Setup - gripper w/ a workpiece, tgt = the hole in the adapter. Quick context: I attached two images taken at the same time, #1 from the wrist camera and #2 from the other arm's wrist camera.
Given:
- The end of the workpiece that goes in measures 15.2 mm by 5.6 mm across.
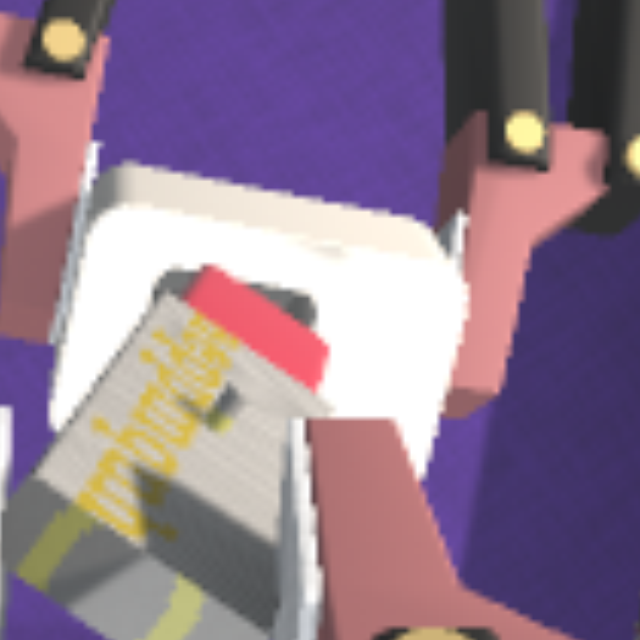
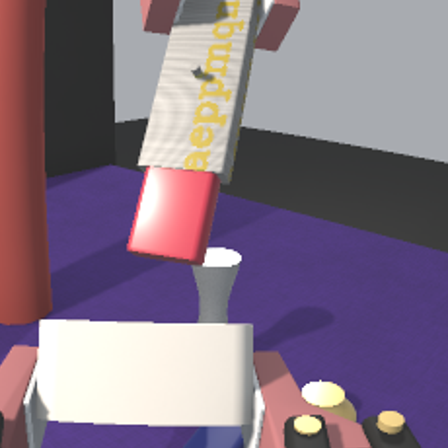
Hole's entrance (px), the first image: (232, 315)
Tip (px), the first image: (255, 324)
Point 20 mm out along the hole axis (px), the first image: (245, 380)
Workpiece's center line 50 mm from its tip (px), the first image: (165, 509)
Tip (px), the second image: (164, 258)
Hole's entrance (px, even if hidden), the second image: (165, 325)
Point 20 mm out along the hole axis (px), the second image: (167, 227)
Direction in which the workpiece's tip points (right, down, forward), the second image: [-0.23, 0.94, -0.26]
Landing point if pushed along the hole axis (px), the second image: (163, 324)
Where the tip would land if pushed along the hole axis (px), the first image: (245, 285)
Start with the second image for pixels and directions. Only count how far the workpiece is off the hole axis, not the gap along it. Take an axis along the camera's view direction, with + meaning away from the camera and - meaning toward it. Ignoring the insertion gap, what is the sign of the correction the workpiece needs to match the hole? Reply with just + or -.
+
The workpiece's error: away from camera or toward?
Toward the camera.
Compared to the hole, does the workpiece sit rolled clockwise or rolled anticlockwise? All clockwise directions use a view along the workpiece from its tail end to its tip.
Clockwise
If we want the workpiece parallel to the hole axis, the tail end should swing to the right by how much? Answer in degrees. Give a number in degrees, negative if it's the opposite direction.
-11.7
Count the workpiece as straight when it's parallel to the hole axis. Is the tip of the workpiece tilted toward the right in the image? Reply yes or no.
no
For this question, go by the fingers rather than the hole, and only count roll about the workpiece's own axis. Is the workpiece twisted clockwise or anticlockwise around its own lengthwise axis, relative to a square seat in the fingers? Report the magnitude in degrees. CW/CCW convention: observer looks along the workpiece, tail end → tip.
Clockwise, 31.3°
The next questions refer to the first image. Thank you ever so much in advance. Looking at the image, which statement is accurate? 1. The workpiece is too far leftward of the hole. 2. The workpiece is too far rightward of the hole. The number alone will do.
2
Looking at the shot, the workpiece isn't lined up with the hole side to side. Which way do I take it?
Left
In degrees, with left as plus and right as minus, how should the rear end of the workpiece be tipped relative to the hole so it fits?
-10.6°
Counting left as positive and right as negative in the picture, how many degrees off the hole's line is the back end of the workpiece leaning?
10.6°
